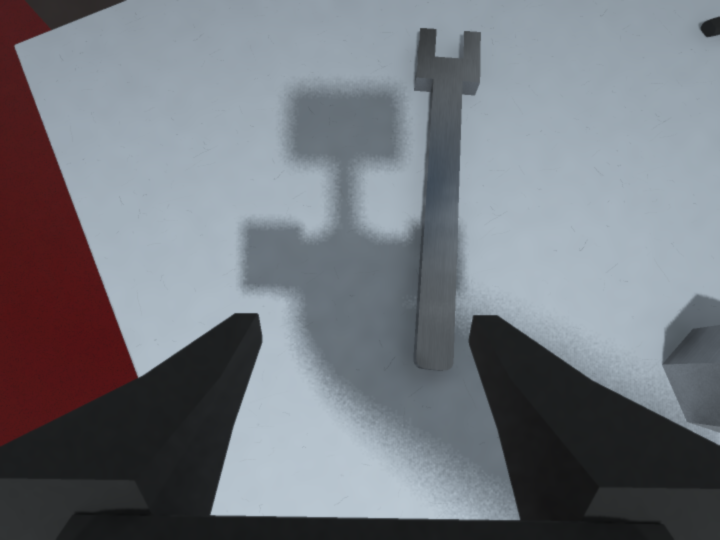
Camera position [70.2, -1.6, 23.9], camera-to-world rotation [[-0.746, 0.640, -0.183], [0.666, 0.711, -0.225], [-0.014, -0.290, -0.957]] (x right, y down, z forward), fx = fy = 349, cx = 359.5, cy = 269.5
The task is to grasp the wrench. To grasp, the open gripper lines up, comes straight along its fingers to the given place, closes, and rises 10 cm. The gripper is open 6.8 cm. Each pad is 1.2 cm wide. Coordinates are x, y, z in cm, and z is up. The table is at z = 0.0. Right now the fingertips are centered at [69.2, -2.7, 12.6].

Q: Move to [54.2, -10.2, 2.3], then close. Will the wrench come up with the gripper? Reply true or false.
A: false
